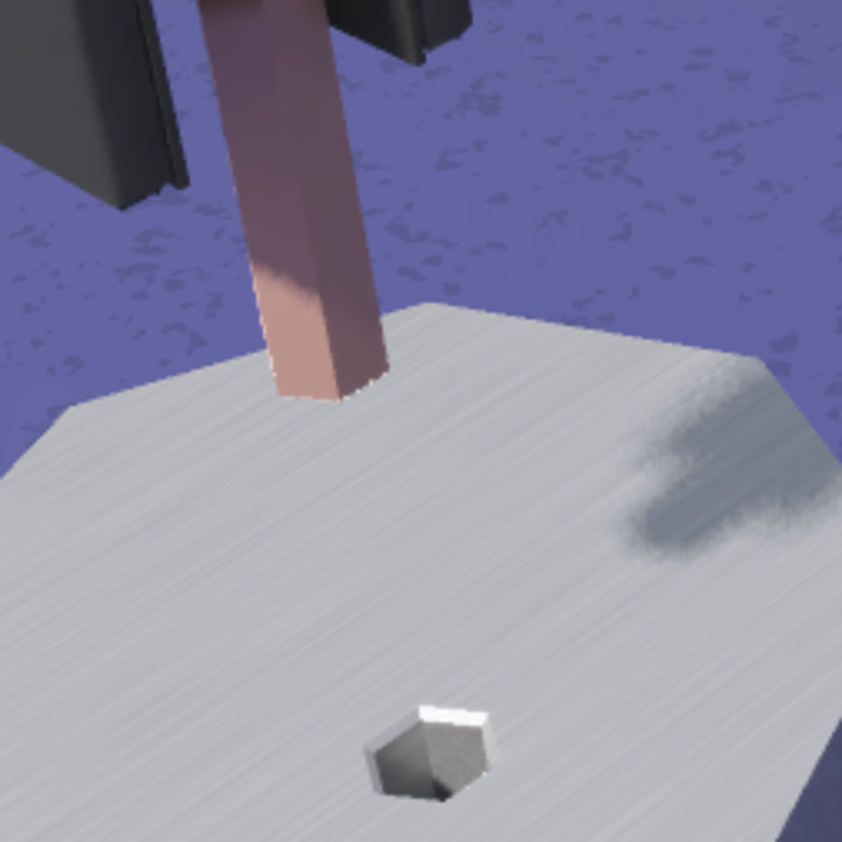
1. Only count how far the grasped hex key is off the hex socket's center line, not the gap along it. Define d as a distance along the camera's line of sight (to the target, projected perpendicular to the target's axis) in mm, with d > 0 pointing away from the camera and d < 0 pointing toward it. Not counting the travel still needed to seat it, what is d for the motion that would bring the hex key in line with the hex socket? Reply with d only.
-1.9
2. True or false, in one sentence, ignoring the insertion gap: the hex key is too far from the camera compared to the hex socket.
True, it is too far from the camera.
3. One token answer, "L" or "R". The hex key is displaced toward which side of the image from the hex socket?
L
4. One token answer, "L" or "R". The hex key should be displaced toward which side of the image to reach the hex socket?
R
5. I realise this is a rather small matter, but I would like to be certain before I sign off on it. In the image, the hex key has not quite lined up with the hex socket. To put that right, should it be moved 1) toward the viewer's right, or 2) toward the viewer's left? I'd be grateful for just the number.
1
